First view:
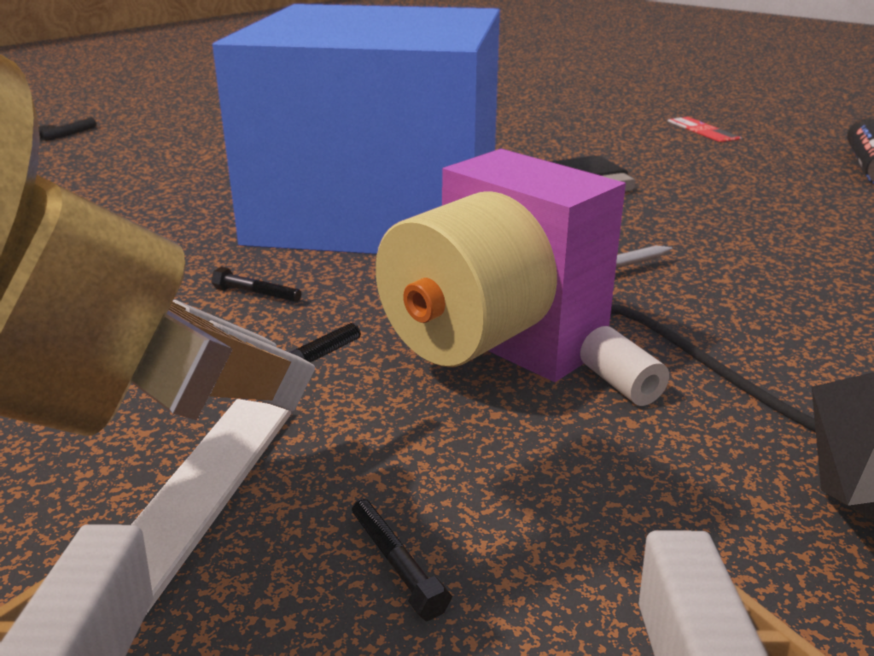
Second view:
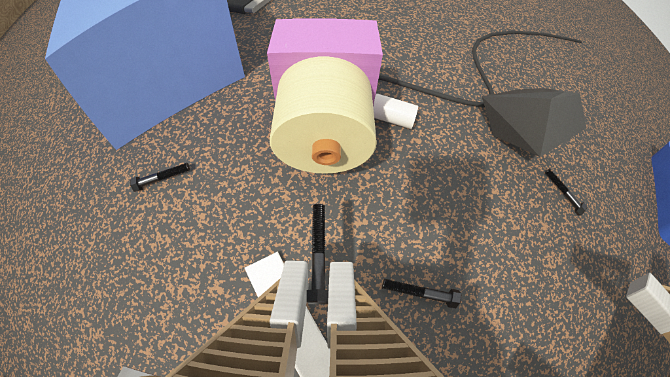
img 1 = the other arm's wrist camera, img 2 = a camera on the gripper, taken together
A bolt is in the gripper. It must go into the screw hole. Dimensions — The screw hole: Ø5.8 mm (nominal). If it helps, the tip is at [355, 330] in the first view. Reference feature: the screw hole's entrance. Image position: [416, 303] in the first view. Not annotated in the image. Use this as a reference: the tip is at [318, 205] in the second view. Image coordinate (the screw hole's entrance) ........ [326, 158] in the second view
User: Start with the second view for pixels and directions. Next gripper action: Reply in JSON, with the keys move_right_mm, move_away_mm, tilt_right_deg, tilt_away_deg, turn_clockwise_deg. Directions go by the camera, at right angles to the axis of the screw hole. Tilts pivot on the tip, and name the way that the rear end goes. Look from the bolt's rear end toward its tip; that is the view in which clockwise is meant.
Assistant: {"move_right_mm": 2.5, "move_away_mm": -1.3, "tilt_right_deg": -1, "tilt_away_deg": 0, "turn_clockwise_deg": 0}
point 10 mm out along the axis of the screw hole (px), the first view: [391, 315]
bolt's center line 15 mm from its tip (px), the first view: [312, 351]
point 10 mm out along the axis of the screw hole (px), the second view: [325, 179]
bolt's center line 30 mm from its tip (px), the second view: [318, 284]
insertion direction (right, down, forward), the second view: [0.00, -0.89, 0.46]
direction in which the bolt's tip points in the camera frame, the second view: [-0.01, -0.89, 0.46]
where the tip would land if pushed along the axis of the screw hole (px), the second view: [320, 159]
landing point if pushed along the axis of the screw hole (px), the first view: [410, 304]
